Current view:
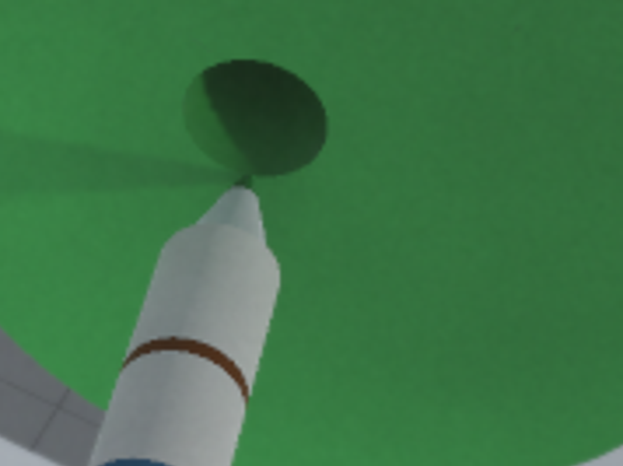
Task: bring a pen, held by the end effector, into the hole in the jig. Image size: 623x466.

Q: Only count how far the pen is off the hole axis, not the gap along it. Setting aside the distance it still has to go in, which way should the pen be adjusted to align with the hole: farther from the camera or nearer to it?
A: Nearer
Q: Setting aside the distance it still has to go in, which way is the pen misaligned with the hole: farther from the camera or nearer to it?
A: Farther
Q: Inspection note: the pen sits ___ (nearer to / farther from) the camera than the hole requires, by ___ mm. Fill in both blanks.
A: Farther from, 7.0 mm
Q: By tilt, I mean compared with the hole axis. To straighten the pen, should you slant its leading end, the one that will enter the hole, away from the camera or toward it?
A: toward
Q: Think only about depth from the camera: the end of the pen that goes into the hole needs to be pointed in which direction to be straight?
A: Toward the camera
